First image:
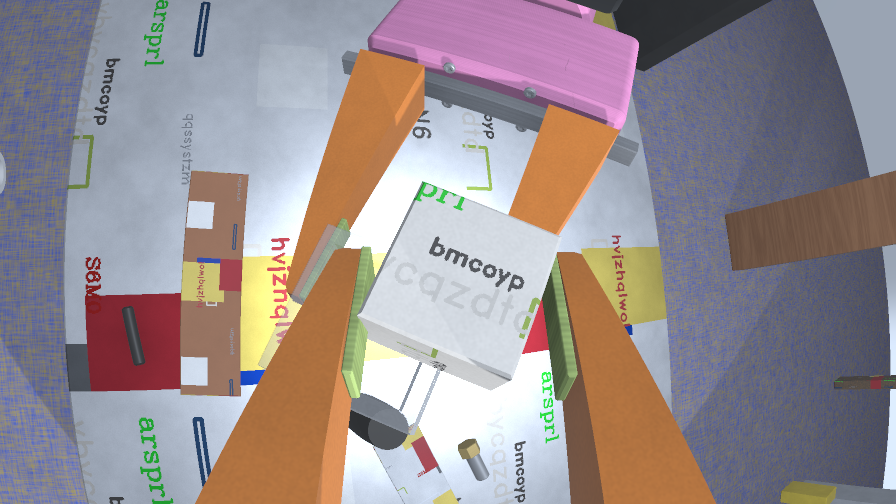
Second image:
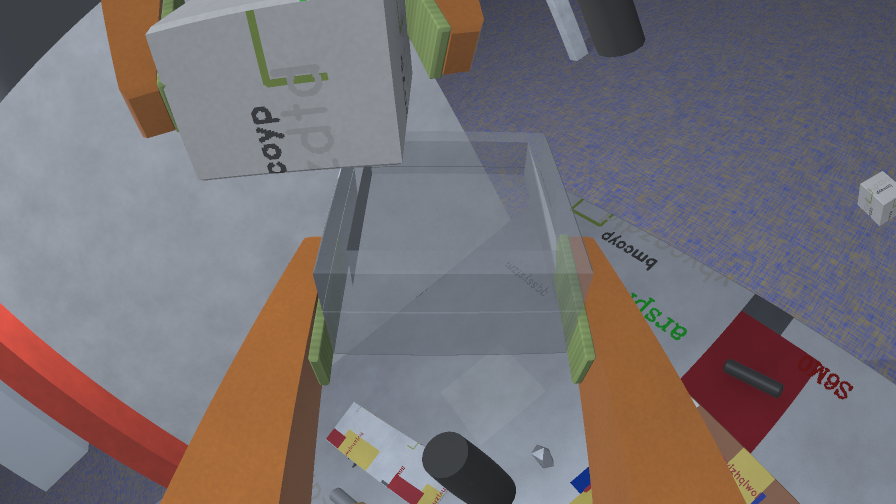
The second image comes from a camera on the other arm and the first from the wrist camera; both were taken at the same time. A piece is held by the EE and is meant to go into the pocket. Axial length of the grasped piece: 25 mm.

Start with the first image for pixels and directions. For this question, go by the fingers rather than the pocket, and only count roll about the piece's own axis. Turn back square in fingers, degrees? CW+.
-21°

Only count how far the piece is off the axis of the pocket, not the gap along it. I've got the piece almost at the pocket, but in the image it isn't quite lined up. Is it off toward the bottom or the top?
bottom

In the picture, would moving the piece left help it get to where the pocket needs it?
Yes

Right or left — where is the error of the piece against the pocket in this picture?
Right

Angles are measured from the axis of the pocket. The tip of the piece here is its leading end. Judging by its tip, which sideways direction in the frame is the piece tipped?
Left
